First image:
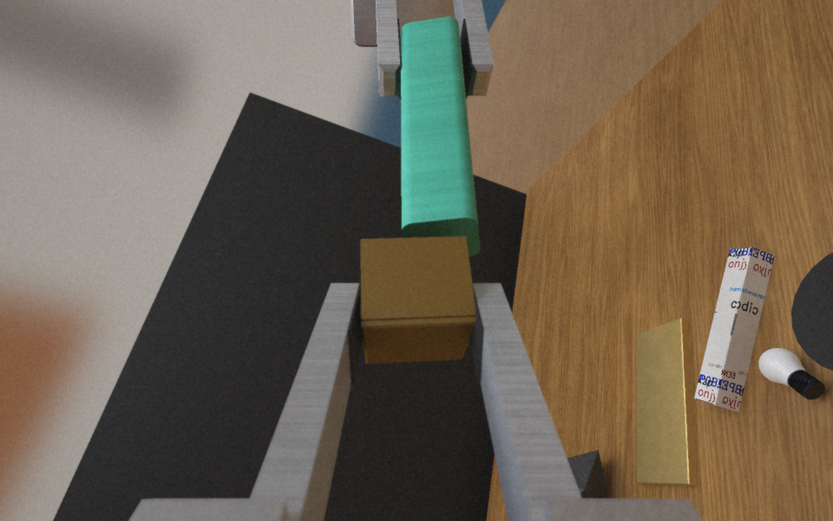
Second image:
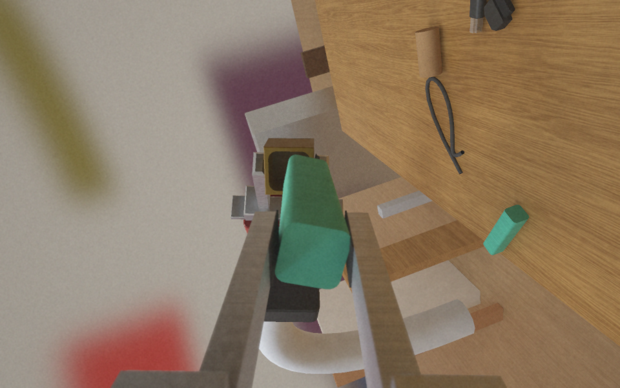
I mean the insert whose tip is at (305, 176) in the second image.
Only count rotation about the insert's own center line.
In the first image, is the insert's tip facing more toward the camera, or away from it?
toward
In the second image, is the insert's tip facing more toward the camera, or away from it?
away
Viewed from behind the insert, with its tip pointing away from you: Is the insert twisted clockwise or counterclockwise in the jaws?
clockwise
